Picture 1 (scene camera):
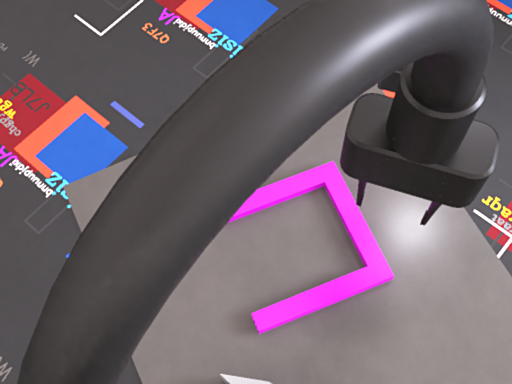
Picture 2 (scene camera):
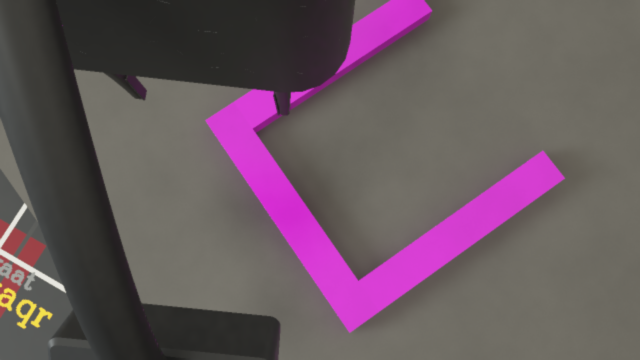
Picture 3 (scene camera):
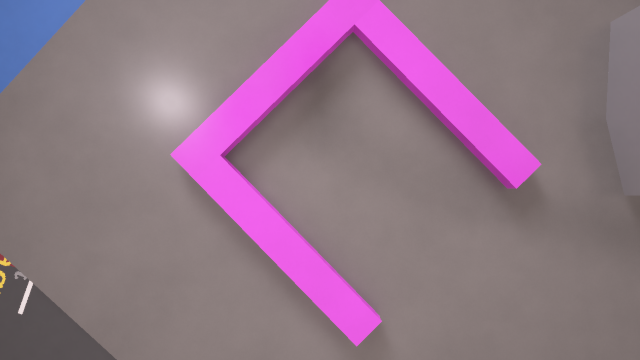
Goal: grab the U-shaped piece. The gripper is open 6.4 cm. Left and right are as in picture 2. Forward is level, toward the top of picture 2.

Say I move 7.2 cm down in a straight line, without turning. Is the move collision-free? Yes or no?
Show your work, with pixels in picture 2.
Path of the gripper's tip: (212, 102) to (234, 142)
Height above the table: 12.4 cm to 5.2 cm
Nothing is in the way.
Answer: Yes
